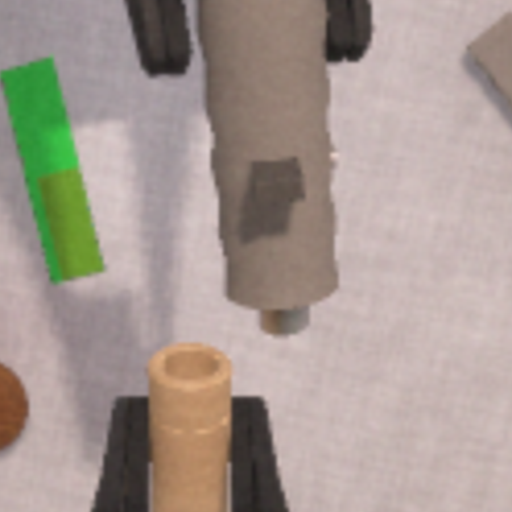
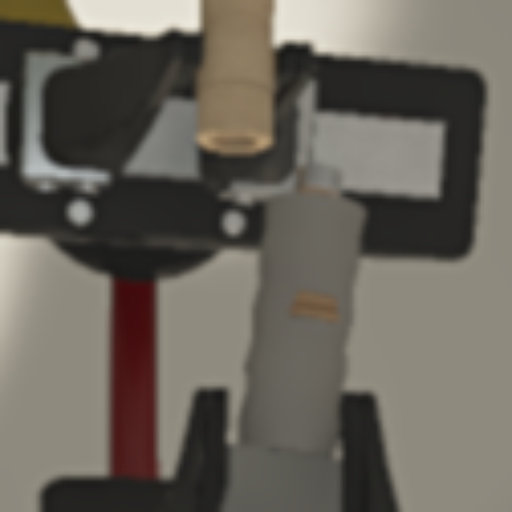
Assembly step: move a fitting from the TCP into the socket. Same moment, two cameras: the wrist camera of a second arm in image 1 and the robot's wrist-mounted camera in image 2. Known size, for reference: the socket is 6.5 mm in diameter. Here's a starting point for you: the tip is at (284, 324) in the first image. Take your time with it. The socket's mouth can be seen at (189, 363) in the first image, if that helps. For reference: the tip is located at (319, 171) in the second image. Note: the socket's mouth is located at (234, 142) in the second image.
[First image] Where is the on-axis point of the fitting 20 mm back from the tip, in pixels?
(271, 154)
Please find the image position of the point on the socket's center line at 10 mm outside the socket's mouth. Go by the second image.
(232, 218)
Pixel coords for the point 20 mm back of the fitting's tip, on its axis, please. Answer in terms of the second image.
(301, 321)
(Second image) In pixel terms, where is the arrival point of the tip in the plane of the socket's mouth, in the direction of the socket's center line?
(320, 144)
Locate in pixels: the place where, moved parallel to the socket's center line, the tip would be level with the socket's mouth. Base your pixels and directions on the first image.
(282, 351)
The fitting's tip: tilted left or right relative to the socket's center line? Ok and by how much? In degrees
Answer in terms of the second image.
6° right
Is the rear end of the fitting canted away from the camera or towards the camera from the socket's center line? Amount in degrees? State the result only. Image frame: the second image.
6° towards
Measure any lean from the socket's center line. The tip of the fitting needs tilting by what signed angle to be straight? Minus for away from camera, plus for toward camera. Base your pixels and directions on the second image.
+6°
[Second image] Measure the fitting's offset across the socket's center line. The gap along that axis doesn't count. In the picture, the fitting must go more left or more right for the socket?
More left
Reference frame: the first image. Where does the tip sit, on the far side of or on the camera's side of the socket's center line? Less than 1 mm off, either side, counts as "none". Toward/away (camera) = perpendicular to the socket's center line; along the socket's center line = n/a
Far side
